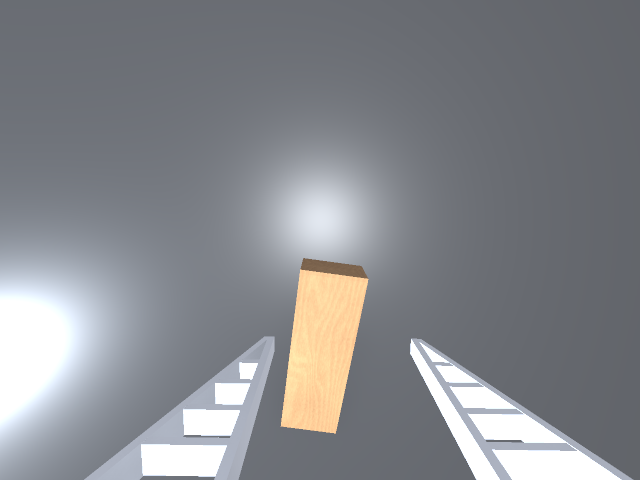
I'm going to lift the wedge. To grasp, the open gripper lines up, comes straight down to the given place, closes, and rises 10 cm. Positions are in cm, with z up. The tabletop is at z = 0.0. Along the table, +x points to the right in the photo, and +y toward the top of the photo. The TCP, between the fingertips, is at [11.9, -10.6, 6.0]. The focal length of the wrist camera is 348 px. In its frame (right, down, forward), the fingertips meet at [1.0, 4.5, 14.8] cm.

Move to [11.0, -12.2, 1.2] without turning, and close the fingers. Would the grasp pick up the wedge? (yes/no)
yes

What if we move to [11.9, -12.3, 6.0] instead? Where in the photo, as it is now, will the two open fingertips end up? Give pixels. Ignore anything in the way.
[275, 381] and [409, 383]

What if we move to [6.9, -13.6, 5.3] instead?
[167, 399] and [293, 401]

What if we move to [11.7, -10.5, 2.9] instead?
[278, 316] and [390, 318]

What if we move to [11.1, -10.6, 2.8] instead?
[266, 316] and [378, 318]

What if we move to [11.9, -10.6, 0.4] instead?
[287, 301] and [386, 303]

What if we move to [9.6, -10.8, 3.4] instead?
[235, 325] and [350, 327]
